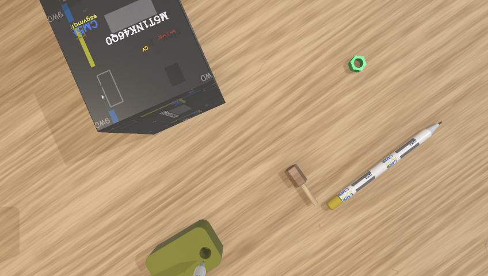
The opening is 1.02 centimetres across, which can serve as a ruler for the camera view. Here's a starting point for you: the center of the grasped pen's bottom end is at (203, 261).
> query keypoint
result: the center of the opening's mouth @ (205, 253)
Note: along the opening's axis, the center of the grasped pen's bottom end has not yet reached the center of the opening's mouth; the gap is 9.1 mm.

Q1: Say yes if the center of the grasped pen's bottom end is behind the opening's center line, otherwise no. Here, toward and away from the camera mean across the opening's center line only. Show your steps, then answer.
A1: Leading end at (203, 261), opening at (205, 253)
Gap along the axis ≈ 9.1 mm
Pushed straight in, it lands at (205, 256)
Its miss has a component of 3.4 px away from the viewer
Scale that way ≈ 1.18 px/mm
Offset = 3.4 / 1.18 = 2.9 mm
So: yes

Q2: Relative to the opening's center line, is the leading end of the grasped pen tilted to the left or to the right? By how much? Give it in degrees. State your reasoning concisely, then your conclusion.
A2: Leading end at (203, 261)
20 mm back along its center line: (199, 273)
If it were straight, that would be at (199, 273)
The difference has a component of 0.2 px to the right
At about 1.35 px/mm, that's 0.2 / 1.35 = 0.1 mm
Its back end leans asin(0.1 / 20) = 0° that way
So: 0 degrees
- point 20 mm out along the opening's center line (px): (201, 264)
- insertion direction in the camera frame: [0.00, 0.00, 1.00]
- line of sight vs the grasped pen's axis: 25 degrees
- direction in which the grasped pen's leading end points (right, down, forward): [-0.01, 0.00, 1.00]
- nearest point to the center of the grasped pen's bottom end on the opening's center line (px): (203, 257)
